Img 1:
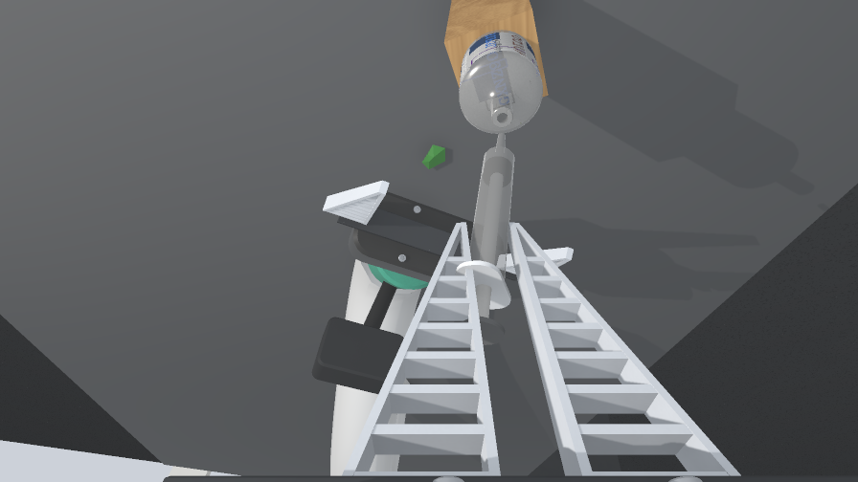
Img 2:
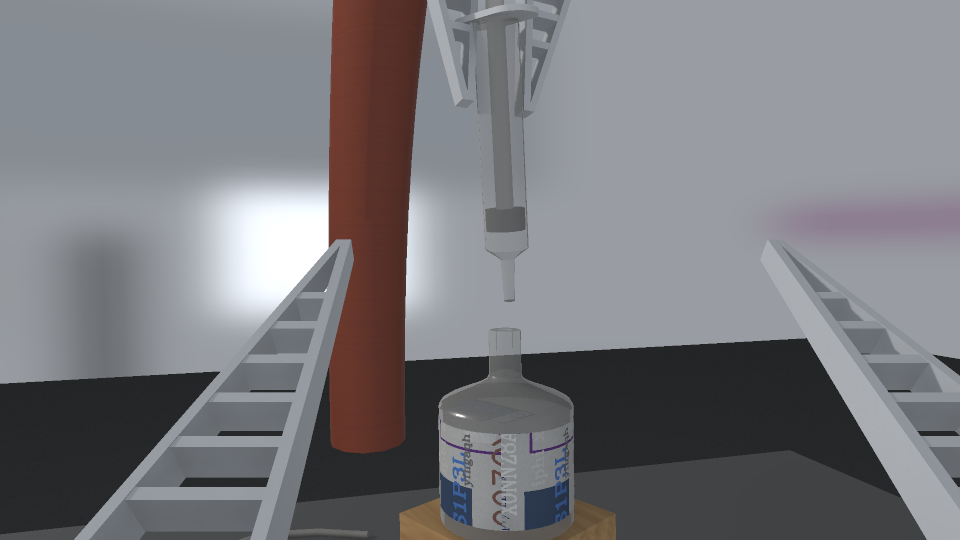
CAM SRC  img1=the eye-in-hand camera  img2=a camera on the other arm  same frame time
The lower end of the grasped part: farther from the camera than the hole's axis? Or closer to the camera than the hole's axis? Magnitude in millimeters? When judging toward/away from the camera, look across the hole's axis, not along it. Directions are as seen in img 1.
farther, 3.7 mm
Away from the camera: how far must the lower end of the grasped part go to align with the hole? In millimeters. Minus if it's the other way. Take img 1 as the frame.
-3.7
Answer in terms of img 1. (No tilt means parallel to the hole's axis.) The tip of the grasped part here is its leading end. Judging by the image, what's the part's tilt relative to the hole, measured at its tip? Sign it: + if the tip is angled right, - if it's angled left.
7.0°
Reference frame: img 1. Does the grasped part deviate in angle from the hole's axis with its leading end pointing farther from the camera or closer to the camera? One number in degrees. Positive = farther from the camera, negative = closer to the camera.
-5.8
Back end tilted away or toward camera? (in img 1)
away
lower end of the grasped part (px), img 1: x=501, y=136
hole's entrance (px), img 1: x=502, y=118
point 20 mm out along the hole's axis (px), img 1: x=504, y=141
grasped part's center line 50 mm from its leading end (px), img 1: x=491, y=223
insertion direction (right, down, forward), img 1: [0.09, -0.70, 0.71]
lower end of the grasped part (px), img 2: x=509, y=300
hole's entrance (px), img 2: x=504, y=329
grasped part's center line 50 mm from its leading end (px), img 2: x=500, y=120
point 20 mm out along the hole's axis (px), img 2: x=503, y=261
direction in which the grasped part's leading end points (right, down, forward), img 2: [0.06, 0.98, 0.18]
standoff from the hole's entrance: 8.7 mm
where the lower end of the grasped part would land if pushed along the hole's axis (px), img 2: x=509, y=331
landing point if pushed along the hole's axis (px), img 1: x=500, y=126
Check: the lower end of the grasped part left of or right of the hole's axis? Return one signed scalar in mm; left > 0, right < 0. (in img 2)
-1.5
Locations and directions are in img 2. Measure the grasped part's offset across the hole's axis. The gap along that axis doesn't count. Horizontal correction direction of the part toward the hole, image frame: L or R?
L
